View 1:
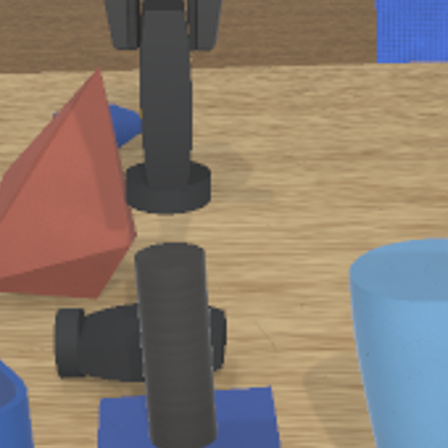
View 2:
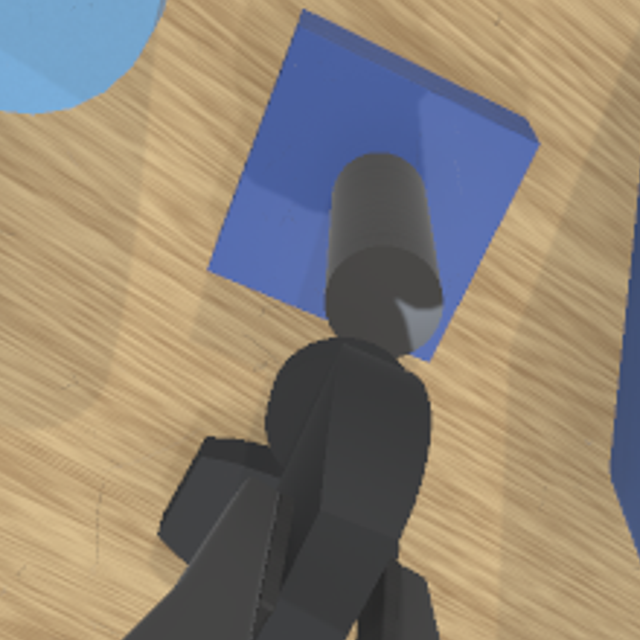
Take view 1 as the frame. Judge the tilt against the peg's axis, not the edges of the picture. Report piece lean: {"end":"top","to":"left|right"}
{"end":"top","to":"right"}
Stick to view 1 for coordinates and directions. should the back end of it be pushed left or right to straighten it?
left
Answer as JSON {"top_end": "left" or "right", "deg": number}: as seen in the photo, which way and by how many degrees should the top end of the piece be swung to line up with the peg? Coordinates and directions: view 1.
{"top_end": "left", "deg": 3}
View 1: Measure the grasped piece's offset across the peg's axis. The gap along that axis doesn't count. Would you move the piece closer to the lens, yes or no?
Yes
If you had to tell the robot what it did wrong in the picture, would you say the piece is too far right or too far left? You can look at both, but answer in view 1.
I'd say it's too far right.
